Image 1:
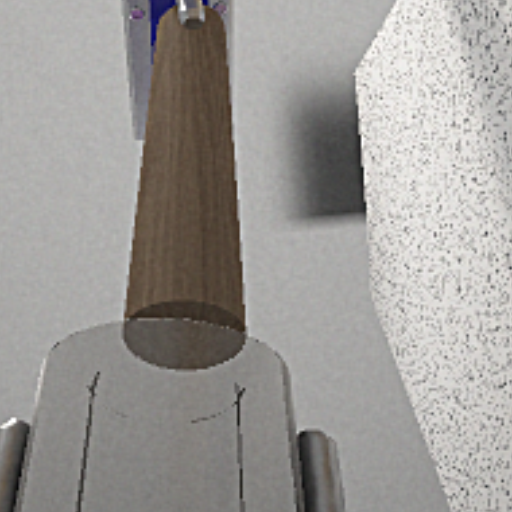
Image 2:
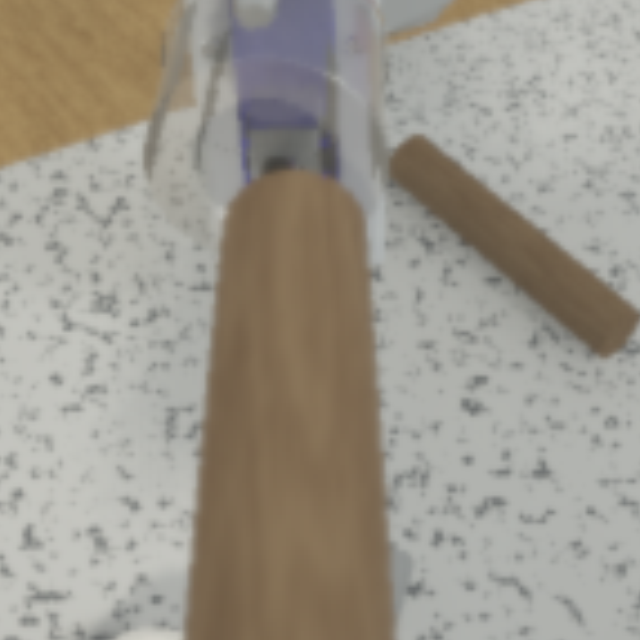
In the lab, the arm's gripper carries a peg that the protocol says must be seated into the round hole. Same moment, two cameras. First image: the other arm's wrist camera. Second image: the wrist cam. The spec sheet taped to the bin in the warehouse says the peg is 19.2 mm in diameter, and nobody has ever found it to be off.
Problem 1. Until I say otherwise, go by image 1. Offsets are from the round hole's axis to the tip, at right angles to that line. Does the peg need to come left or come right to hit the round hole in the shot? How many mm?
Left, 2.5 mm
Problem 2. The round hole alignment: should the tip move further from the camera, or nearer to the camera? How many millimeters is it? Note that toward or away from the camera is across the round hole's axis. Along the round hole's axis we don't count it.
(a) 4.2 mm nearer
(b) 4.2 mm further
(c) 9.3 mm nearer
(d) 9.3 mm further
a
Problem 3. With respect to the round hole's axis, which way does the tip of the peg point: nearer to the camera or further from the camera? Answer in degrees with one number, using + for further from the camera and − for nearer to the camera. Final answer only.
-1
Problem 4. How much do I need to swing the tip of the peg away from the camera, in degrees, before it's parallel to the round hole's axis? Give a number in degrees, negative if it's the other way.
+1
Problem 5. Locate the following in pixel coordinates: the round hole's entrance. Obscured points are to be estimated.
[165, 386]
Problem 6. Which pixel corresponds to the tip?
[184, 337]
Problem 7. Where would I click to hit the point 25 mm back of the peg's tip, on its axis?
[186, 228]
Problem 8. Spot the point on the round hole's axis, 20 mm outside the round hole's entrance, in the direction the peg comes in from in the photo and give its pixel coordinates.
[170, 281]
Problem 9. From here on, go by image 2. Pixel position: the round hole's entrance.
[265, 167]
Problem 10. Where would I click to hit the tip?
[294, 230]
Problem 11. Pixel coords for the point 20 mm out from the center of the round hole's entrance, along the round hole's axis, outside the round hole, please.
[257, 254]
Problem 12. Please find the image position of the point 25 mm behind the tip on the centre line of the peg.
[292, 360]
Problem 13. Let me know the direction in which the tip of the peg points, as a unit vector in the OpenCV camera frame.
[-0.01, -0.52, 0.85]
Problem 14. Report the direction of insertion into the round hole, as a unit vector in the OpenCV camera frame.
[0.01, -0.52, 0.85]
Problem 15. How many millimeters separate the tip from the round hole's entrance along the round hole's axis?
11.9 mm
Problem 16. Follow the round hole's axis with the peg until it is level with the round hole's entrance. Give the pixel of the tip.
[297, 180]
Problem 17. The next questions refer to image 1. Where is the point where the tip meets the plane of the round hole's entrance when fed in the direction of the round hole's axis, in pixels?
[182, 401]
